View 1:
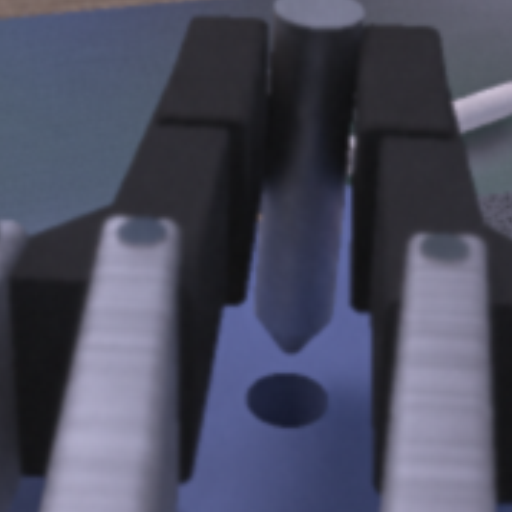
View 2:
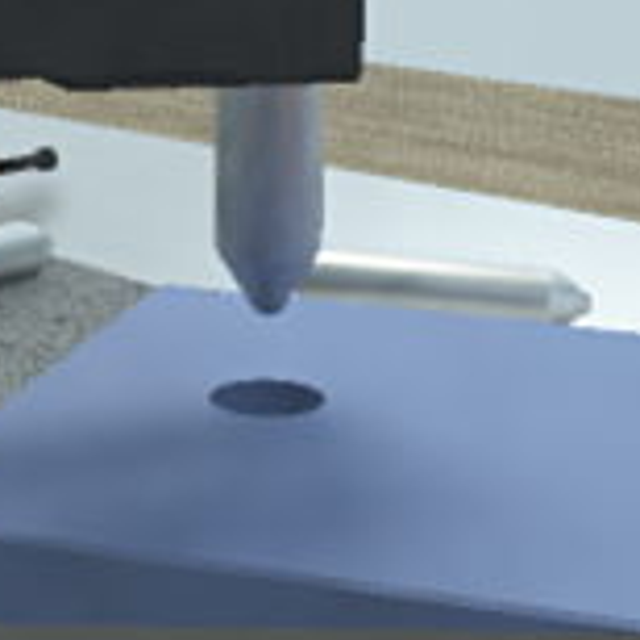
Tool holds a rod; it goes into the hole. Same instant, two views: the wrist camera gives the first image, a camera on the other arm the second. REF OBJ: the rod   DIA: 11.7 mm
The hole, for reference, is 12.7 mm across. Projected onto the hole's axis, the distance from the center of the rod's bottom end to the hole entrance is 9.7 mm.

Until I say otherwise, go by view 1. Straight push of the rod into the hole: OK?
Yes. It's lined up and straight, so slide it straight in.
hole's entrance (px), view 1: (287, 399)
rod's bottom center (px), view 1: (290, 347)
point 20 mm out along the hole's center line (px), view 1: (293, 288)
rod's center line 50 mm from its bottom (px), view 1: (316, 42)
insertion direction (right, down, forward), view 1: [-0.05, 0.91, 0.41]
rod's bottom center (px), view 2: (268, 310)
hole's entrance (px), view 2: (267, 397)
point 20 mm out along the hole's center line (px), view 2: (271, 216)
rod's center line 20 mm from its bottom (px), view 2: (269, 128)
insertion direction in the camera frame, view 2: [-0.02, 0.99, 0.13]
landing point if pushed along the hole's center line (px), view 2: (266, 397)
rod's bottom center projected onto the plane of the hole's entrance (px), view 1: (287, 399)
